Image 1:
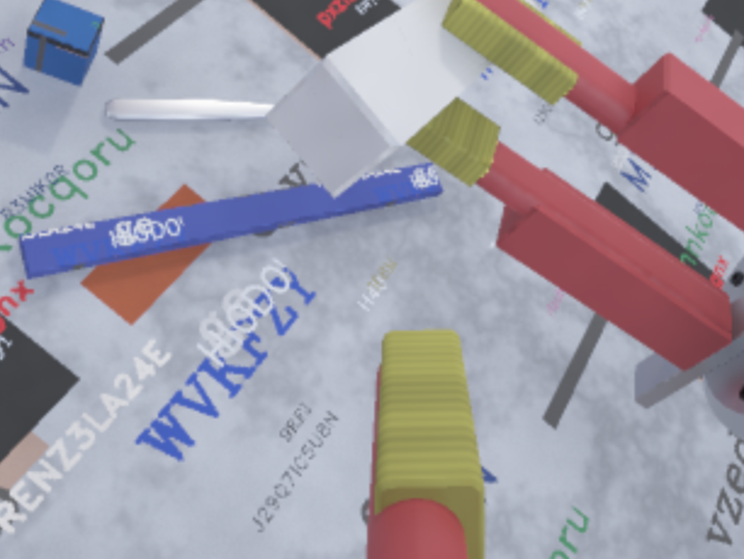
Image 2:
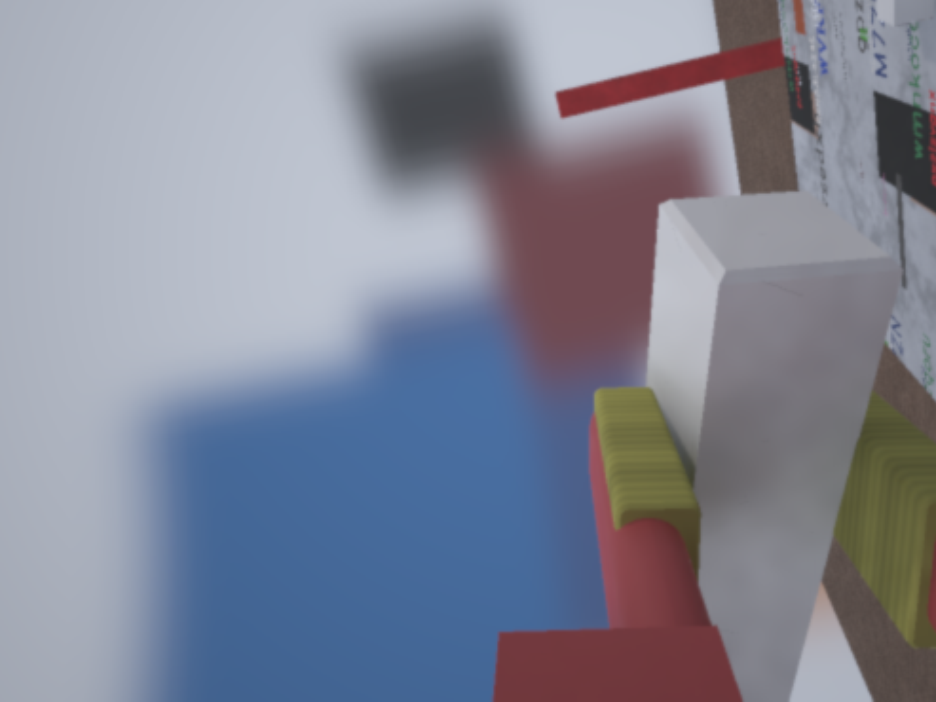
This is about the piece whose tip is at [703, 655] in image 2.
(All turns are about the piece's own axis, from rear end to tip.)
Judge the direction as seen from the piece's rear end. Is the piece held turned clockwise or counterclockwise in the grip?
Counterclockwise
